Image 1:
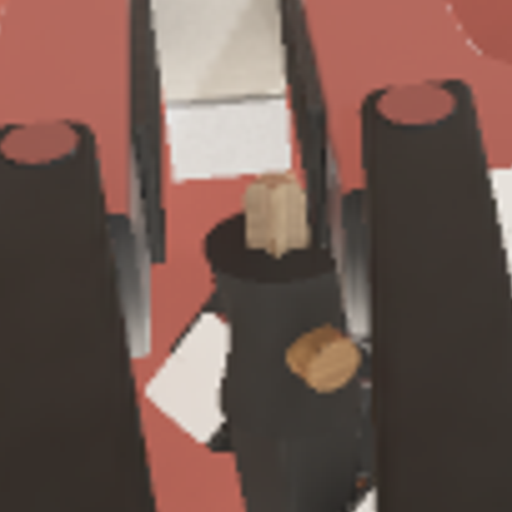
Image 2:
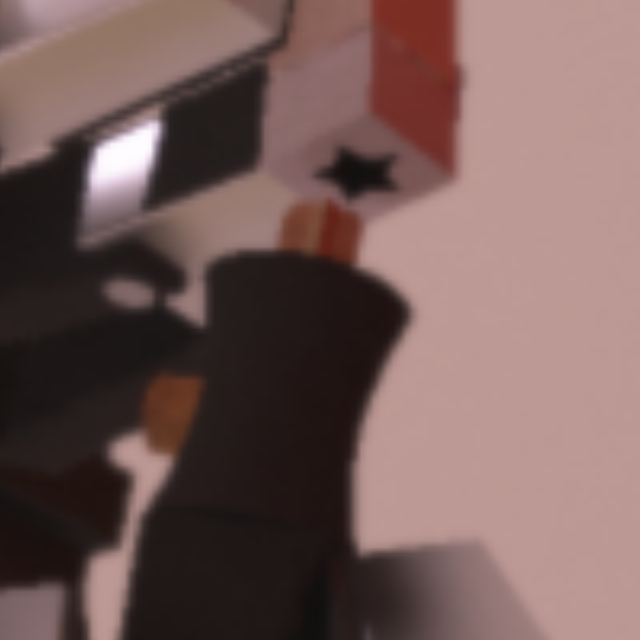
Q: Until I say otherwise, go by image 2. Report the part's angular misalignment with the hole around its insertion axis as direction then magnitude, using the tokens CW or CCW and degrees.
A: CW 28
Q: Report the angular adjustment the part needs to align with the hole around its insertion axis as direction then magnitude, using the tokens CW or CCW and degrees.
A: CCW 28
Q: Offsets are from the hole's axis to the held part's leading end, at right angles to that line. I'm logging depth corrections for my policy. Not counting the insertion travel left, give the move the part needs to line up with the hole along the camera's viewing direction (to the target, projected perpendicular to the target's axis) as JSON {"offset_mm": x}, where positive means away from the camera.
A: {"offset_mm": 2.9}
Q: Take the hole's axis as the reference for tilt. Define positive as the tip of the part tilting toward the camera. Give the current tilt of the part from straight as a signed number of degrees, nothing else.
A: 9
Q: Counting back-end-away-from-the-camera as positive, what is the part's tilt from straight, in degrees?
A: 9 degrees
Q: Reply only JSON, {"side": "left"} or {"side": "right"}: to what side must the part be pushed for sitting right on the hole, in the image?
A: {"side": "right"}
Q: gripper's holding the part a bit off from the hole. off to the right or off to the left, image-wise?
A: to the left
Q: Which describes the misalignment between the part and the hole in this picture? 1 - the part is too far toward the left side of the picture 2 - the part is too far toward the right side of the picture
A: 1
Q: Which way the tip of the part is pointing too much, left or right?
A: It points too much to the right.
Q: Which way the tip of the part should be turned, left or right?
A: It should be turned to the left.
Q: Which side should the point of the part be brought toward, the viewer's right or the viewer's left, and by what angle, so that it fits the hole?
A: The viewer's left, 9°
